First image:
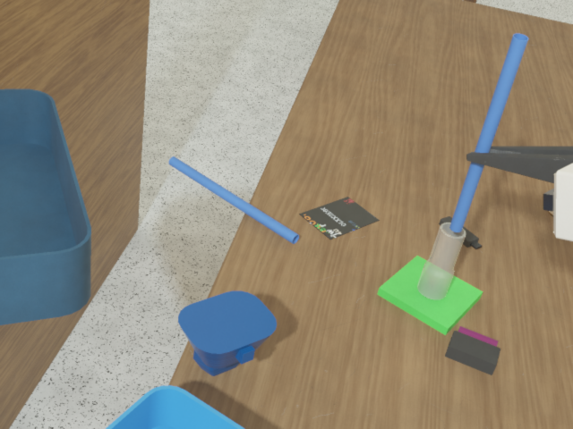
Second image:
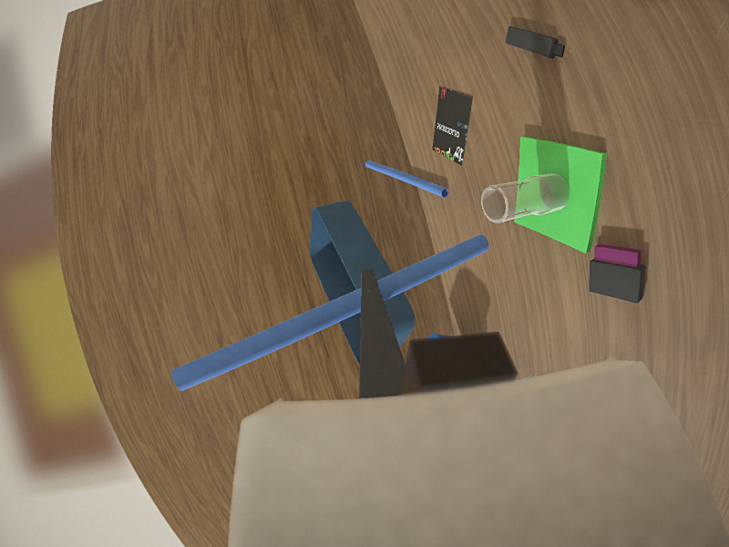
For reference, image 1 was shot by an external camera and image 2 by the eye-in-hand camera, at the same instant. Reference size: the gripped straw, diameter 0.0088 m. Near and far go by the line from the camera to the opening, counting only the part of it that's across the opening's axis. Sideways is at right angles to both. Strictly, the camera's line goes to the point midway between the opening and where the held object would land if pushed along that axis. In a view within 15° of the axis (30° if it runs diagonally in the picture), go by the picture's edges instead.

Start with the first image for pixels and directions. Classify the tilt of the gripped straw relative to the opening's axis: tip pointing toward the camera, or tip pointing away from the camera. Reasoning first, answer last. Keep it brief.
If it were straight, the gripped straw would be seen about 58° from end-on
It's seen about 51° from end-on
Its tail end leans 58 - 51 = 7° toward the camera, so its tip points away from the camera
Answer: Away
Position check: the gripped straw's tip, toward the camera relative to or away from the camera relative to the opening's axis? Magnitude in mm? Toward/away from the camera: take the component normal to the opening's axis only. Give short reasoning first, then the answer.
The first image: tip at [455, 228], opening at [453, 230]
The second image: tip at [482, 242], opening at [493, 204]
Let g be the gap along the axis, d the offset away from the first image's camera, and s the offset to the right in the first image
s ≈ 1.4 mm
In the first image it looks 1.8 mm out along the axis: 0.85 g + 0.53 d = 1.8
In the second image it looks 17.1 mm across the axis (down is positive): -0.99 d + 0.13 s = 17.1
Solving: g = 12.8 mm, d = -17.1 mm
Answer: Toward, 17.1 mm
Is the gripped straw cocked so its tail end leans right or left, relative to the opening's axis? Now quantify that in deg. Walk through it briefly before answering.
Tip at [455, 228]
50 mm back along its center line: [475, 171]
If it were straight, that would be at [477, 167]
The difference has a component of 1.0 px left
At about 1.56 px/mm, that's 1.0 / 1.56 = 0.6 mm
Its tail end leans asin(0.6 / 50) = 1° that way, so its tip points right
Answer: Left, 1°
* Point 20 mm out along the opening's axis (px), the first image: [461, 207]
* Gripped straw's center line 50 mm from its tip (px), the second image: [397, 282]
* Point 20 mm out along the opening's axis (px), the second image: [465, 210]
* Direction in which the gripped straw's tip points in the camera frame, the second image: [0.87, -0.37, 0.32]
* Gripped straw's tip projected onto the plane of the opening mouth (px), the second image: [499, 237]
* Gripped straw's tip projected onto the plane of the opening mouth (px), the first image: [450, 242]
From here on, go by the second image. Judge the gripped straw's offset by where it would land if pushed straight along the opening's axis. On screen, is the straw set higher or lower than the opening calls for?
lower
